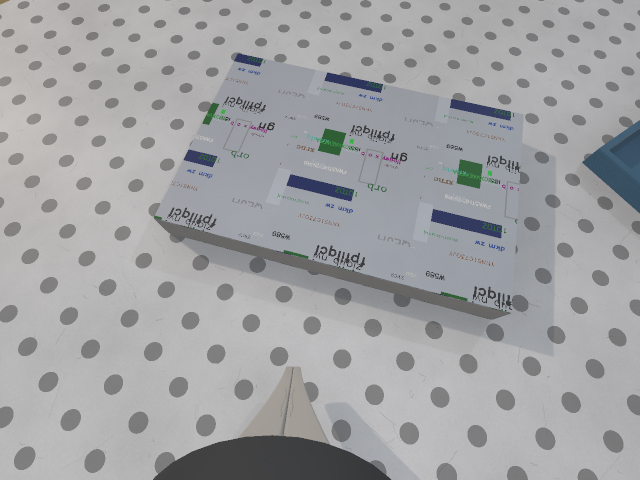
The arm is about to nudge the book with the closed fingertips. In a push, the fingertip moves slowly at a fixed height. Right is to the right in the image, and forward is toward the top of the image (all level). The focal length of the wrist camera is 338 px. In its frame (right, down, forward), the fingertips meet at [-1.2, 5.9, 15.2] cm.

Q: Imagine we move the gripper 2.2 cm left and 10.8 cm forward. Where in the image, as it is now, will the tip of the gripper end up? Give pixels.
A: [260, 167]

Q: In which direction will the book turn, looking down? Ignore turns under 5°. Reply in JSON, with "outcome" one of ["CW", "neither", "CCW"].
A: {"outcome": "CW"}

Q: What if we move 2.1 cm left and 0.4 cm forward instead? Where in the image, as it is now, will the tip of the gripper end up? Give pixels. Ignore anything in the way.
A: [248, 362]

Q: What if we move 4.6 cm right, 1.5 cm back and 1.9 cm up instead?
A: [409, 412]
